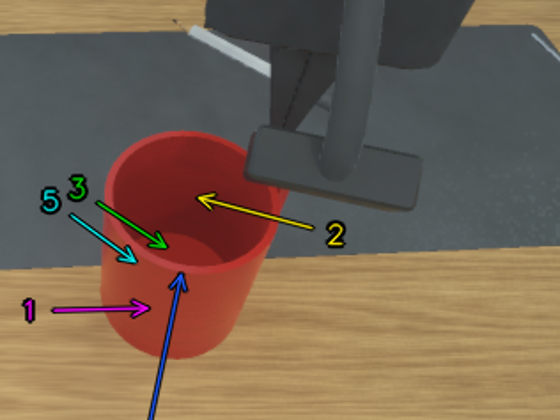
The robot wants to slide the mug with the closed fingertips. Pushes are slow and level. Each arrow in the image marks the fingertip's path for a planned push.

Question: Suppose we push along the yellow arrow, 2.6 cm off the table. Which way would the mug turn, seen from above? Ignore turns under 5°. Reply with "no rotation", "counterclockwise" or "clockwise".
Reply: counterclockwise
